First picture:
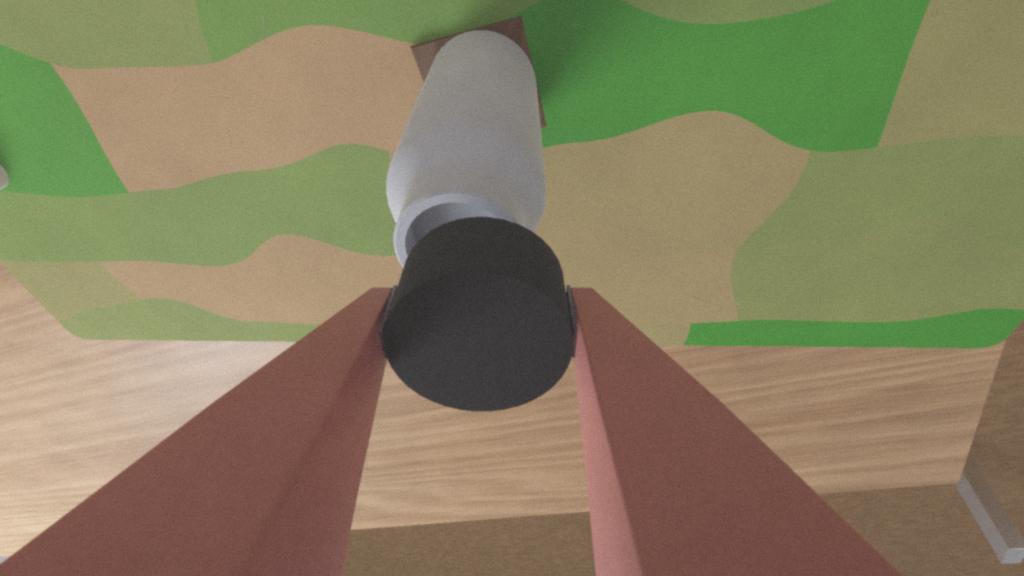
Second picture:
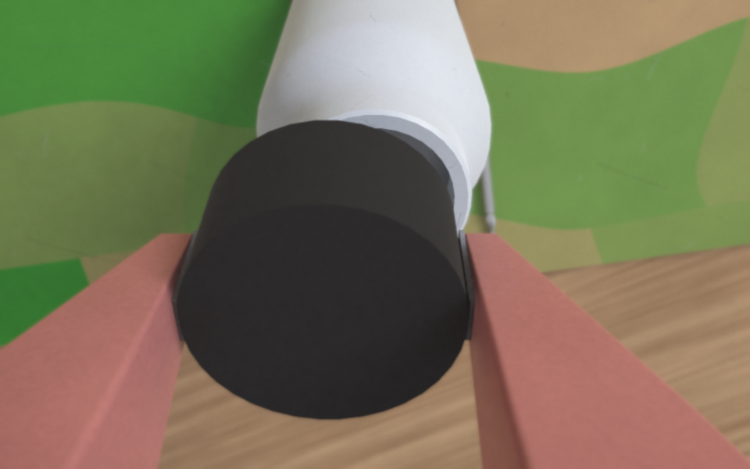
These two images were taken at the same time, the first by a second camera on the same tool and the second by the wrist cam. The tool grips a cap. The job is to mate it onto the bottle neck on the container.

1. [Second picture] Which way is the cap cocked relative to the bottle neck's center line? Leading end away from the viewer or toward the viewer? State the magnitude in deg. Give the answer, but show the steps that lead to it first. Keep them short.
Leading end at [331, 229]
20 mm back along its center line: [323, 323]
If it were straight, that would be at [323, 314]
The difference has a component of 9.2 px away from the viewer
At about 6.33 px/mm, that's 9.2 / 6.33 = 1.5 mm
Its rear end leans asin(1.5 / 20) = 4° that way, so its leading end points toward the viewer
=> 4° toward
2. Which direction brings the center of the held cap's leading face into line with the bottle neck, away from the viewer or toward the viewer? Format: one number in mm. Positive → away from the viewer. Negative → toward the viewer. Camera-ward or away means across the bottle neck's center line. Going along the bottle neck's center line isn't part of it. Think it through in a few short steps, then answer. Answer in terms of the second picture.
The second picture: leading end at [331, 229], bottle neck at [374, 202]
The first picture: leading end at [483, 287], bottle neck at [459, 249]
Let g be the gap along the axis, d the offset away from the second picture's camera, and s the offset to the right in the second picture
s ≈ -6.4 mm
In the second picture it looks 4.0 mm out along the axis: 0.5 g + 0.87 d + 0.05 s = 4.0
In the first picture it looks 7.7 mm out along the axis: 0.59 g - 0.8 d + 0.11 s = 7.7
Solving: g = 11.8 mm, d = -1.8 mm
=> +1.8
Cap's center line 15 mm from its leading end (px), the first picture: [479, 332]
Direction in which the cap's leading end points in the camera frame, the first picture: [0.00, -0.59, 0.81]
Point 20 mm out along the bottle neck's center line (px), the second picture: [374, 273]
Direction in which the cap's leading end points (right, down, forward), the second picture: [0.00, -0.59, 0.81]
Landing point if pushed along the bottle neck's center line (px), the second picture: [334, 190]
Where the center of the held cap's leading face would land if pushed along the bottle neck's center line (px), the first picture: [485, 256]
